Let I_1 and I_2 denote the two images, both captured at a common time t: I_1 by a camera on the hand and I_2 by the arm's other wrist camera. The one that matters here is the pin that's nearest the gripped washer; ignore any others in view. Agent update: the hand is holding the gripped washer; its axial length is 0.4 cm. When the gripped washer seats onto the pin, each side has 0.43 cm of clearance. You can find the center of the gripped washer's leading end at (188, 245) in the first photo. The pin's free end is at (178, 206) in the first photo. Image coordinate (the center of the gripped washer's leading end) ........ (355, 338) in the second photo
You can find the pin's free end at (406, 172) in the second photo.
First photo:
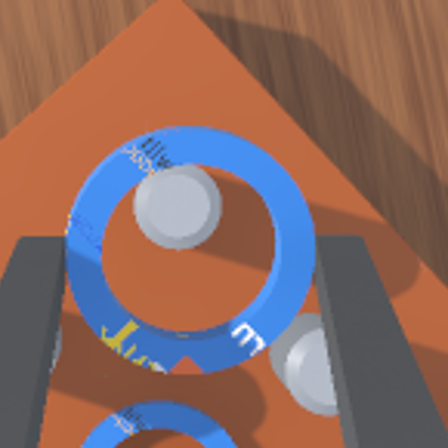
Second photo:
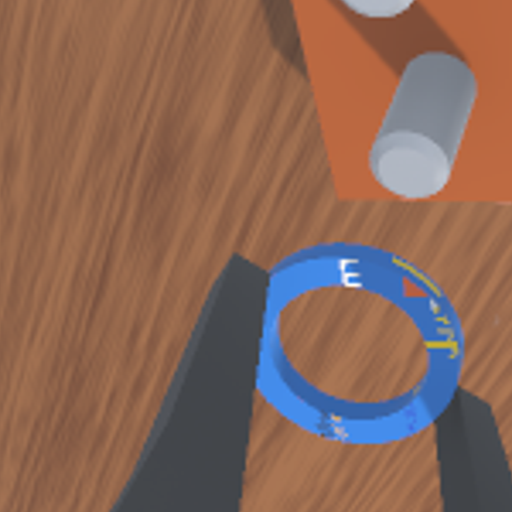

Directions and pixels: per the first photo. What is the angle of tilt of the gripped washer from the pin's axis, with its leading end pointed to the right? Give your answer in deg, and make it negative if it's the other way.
-4
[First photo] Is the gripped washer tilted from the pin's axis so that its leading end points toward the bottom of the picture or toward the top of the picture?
up
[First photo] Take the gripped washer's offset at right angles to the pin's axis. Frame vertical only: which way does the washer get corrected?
Toward the top
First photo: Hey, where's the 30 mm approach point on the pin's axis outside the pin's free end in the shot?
(186, 209)
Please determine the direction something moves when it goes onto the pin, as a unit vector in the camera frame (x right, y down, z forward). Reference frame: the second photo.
[0.26, -0.61, 0.75]
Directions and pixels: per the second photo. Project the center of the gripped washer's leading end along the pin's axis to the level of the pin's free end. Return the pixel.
(422, 157)
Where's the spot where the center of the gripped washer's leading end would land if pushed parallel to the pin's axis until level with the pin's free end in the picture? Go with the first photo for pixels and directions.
(176, 234)
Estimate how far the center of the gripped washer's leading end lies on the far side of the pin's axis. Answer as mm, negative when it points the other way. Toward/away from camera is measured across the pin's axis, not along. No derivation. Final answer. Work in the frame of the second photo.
-4.2
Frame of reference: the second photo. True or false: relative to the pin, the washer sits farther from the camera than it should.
False
